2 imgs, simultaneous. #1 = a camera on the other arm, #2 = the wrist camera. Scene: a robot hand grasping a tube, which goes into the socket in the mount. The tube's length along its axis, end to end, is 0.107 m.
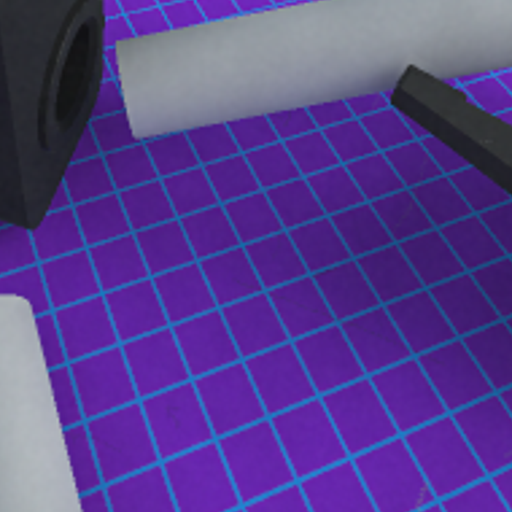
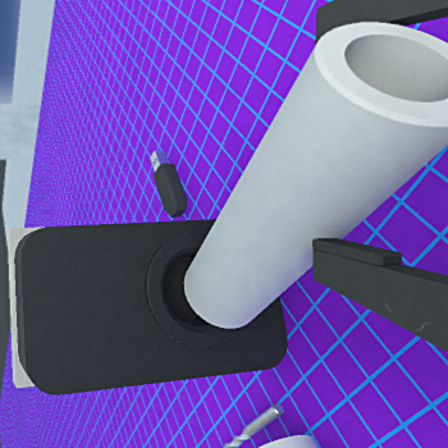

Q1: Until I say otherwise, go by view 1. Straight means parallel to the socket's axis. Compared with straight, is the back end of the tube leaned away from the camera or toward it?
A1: Away from the camera
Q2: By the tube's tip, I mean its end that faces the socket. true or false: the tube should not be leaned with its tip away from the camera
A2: false
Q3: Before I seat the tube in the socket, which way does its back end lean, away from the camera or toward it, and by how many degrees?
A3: Away from the camera, by 6 degrees.
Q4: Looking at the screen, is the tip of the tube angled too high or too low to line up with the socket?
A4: Too low
